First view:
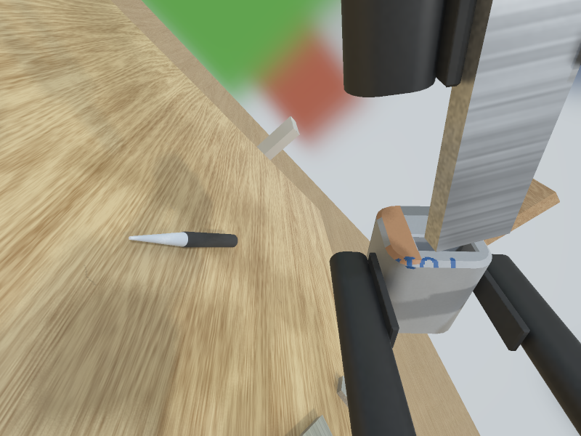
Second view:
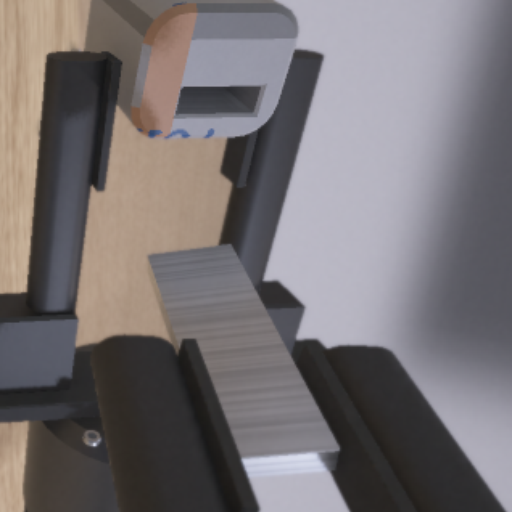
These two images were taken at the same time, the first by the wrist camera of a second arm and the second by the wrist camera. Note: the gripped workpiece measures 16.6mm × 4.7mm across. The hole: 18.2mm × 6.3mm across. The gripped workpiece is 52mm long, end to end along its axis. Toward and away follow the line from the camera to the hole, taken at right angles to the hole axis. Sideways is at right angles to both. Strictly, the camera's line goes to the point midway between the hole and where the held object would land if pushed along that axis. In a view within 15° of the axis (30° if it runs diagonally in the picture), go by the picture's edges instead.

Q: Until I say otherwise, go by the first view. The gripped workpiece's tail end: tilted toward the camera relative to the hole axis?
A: yes
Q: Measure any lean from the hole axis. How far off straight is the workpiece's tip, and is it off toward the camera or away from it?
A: 5°, away from the camera
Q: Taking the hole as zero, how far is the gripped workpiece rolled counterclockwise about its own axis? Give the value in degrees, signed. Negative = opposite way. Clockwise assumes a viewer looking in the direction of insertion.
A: 12
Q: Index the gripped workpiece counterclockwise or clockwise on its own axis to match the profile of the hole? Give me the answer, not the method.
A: clockwise
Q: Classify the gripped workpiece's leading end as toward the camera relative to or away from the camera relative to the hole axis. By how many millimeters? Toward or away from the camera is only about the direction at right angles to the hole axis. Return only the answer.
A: 26 mm toward
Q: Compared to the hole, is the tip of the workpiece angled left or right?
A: Right.
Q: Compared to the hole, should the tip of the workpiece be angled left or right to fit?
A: Left.
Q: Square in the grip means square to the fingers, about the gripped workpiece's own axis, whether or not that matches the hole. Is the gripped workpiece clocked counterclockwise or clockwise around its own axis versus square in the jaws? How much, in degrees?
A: 12 deg counterclockwise
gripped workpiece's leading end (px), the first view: (466,236)
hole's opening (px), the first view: (444,242)
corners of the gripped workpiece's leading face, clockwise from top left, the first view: (424,238), (494,220), (509,234), (435,253)
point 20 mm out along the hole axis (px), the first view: (467,192)
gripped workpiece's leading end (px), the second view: (188,258)
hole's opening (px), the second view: (219,101)
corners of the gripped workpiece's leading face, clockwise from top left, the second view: (146,254), (230,243), (229,261), (147,272)
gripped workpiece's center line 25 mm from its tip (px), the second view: (223,338)
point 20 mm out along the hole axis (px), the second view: (263,140)
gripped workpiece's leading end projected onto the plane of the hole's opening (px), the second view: (146,197)
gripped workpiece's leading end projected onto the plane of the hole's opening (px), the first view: (431,304)
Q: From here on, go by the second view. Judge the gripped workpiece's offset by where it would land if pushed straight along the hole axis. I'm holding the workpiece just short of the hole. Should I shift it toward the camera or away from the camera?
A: I should shift it toward the camera.
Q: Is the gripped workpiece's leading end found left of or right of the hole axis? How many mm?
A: 25 mm left
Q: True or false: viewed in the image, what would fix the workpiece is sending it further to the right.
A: True
